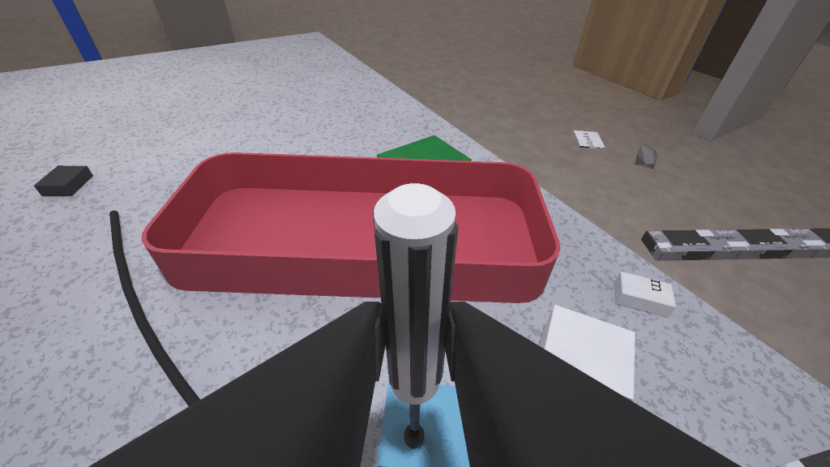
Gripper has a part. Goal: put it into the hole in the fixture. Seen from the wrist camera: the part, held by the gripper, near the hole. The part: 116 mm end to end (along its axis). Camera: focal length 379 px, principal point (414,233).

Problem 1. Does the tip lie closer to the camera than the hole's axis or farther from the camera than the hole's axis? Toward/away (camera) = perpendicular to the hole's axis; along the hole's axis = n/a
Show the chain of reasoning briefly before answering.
Tip at (414,426), hole at (414,433)
Gap along the axis ≈ 10.7 mm
Pushed straight in, it lands at (414,435)
Its miss has a component of 2.6 px closer to the camera
Scale that way ≈ 2.51 px/mm
Offset = 2.6 / 2.51 = 1.0 mm
So: Closer
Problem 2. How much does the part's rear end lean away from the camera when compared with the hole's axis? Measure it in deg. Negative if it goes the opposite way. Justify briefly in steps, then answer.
If it were straight, the part would be seen about 21° from end-on
It's seen about 20° from end-on
Its rear end leans 21 - 20 = 1° closer to the camera, so its tip points farther from the camera
So: -1
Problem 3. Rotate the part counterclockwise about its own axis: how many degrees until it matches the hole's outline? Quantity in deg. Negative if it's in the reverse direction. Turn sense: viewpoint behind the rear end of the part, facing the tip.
-5
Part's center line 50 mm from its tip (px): (414,365)
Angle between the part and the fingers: 53°
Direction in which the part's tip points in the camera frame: [0.00, 0.73, 0.68]
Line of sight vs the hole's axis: 20°
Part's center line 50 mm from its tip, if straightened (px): (419,363)
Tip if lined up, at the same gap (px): (414,423)
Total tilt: 2°
